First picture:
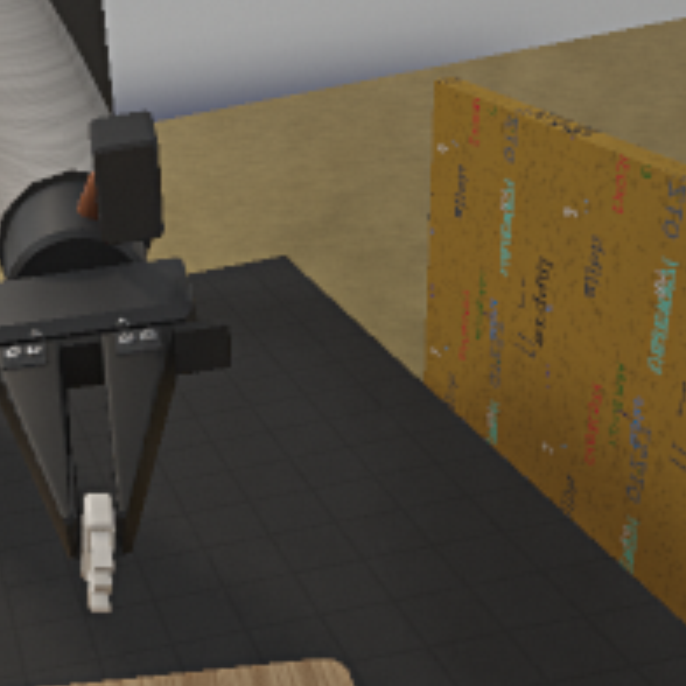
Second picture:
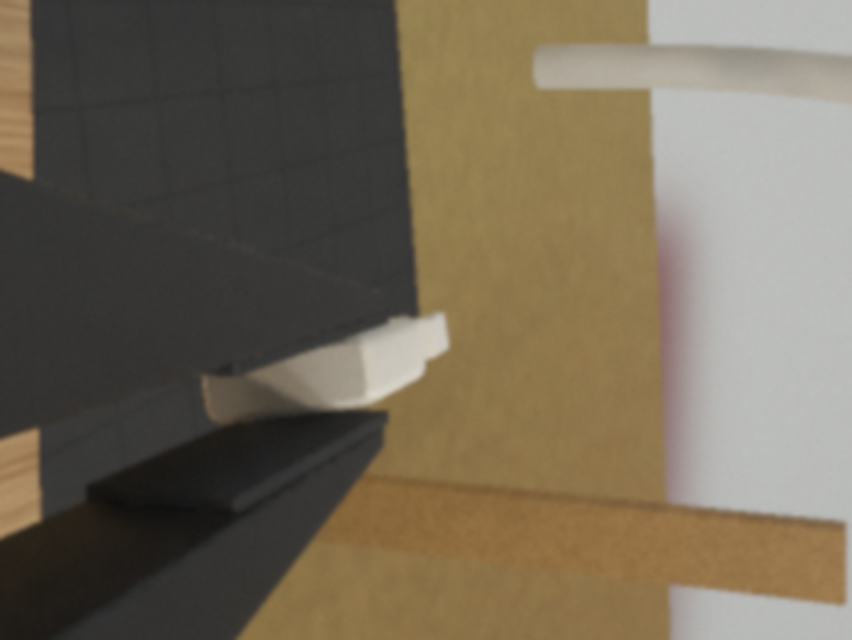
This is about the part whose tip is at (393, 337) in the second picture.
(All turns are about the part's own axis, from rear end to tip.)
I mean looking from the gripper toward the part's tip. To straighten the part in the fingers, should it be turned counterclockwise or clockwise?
Clockwise
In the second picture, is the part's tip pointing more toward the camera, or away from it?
Away
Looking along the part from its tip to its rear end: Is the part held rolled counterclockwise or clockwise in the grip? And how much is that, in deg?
Clockwise, 10°
